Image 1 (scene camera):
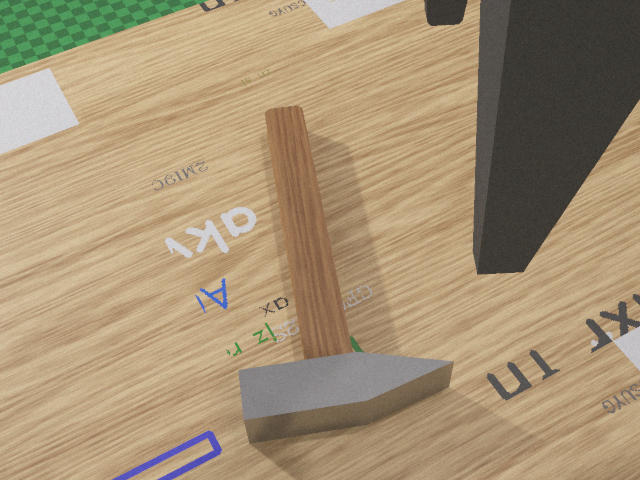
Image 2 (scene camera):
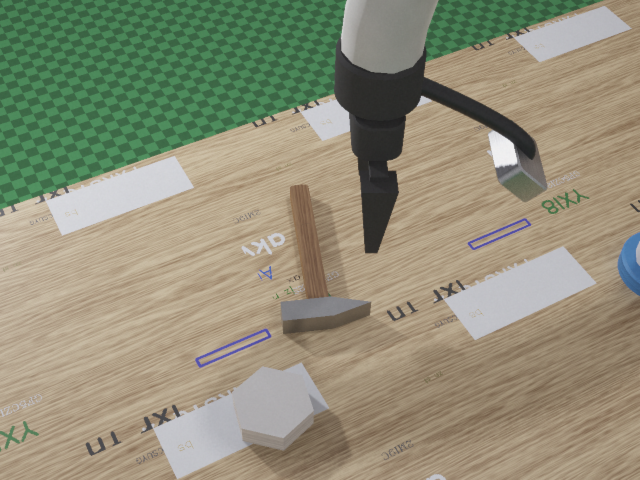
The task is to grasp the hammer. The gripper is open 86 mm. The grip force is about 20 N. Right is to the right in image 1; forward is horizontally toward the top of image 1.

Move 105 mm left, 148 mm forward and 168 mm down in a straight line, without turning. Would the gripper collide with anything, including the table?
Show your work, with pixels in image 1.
Path of the gripper's tip: [466, 126] to [210, 161]
Height above the table: 182 mm to 14 mm
Nothing is in the way.
Answer: No.
